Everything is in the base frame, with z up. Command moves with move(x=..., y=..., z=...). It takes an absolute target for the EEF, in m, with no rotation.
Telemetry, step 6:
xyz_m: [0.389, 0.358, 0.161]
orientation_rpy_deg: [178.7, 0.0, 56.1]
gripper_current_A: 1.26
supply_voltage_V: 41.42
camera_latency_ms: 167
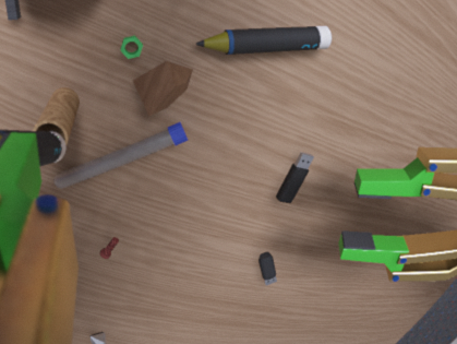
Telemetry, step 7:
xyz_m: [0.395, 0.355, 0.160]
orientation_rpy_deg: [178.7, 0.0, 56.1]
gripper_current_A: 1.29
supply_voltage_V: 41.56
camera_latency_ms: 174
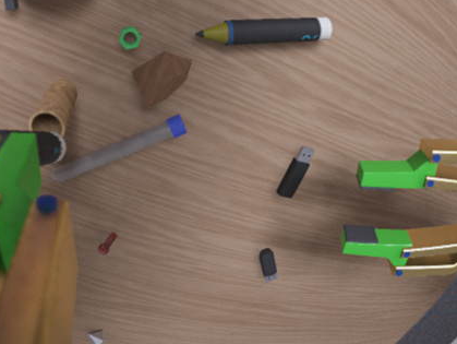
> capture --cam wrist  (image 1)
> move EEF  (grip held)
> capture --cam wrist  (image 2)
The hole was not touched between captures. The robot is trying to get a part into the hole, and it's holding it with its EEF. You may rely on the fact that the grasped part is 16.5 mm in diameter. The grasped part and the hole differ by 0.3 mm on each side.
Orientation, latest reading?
[178.7, 0.0, 56.1]
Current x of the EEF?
0.395
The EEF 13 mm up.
move(x=0.395, y=0.355, z=0.173)
